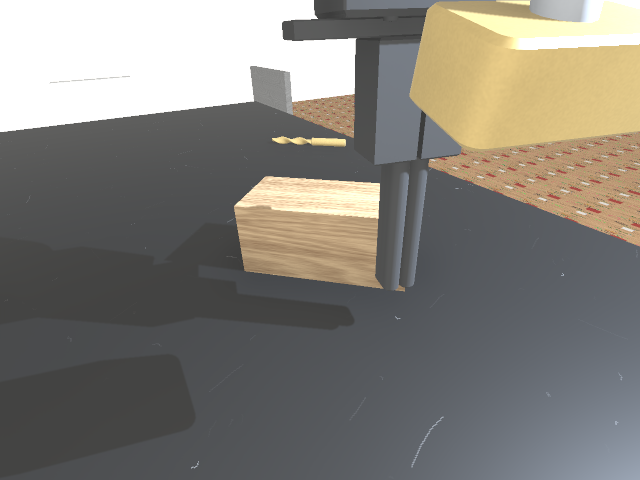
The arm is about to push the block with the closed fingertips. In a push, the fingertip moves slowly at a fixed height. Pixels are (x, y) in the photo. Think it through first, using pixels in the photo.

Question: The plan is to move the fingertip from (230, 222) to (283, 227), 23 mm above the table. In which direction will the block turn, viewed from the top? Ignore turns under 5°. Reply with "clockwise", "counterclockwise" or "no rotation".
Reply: Center of mass: (329, 228)
The line of the push goes through the center of mass.
That leaves almost no lever to turn it.
Answer: no rotation
